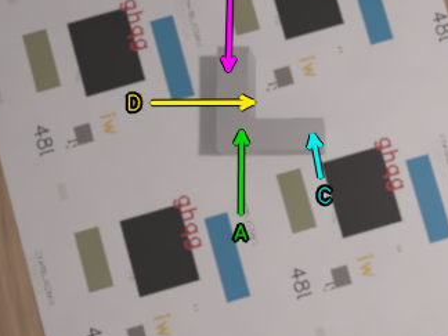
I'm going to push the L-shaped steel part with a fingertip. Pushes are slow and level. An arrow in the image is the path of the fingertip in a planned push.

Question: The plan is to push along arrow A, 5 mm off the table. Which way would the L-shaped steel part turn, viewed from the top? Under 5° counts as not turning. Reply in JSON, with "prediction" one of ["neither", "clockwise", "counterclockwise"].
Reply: {"prediction": "clockwise"}
